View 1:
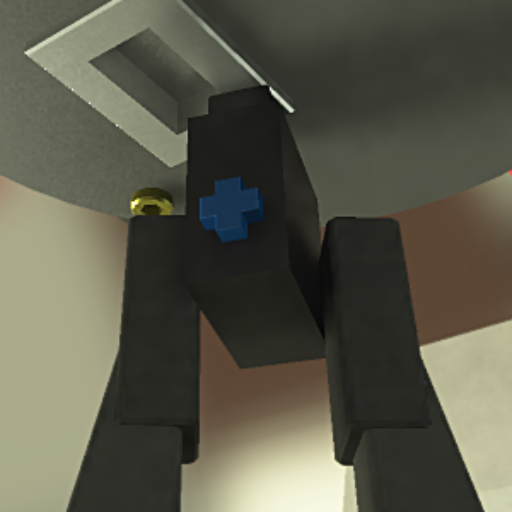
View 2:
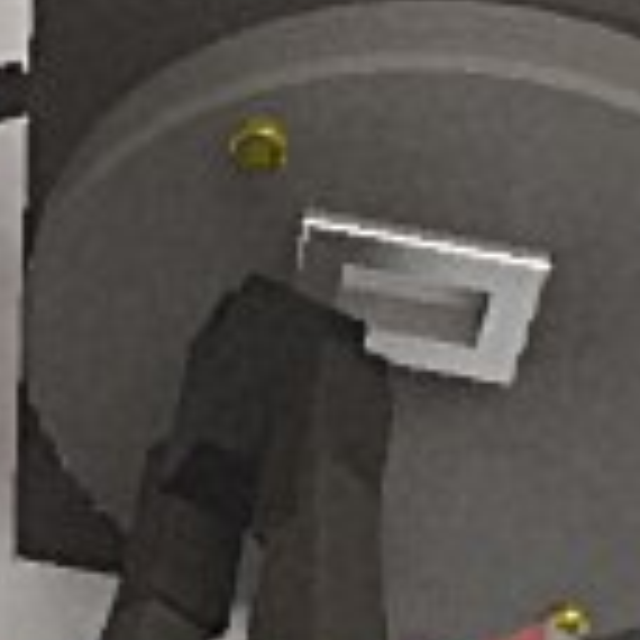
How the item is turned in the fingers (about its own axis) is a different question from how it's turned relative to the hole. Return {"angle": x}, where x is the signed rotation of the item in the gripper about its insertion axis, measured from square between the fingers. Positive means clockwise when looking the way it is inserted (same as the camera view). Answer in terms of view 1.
{"angle": -18.3}
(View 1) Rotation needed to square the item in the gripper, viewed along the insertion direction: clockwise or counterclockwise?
Clockwise
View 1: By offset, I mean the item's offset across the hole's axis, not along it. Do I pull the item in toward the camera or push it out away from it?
Pull it in toward the camera, 8 mm.
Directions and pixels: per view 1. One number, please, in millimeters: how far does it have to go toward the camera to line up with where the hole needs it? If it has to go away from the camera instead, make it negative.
+8 mm
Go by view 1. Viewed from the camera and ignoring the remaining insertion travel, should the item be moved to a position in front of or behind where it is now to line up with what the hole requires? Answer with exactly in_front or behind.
in_front
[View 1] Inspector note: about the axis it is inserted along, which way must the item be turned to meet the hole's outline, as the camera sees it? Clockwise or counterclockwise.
counterclockwise
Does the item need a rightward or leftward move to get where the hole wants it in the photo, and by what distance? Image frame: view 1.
Leftward, 12 mm
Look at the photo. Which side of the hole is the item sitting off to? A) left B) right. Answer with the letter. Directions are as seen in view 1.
B
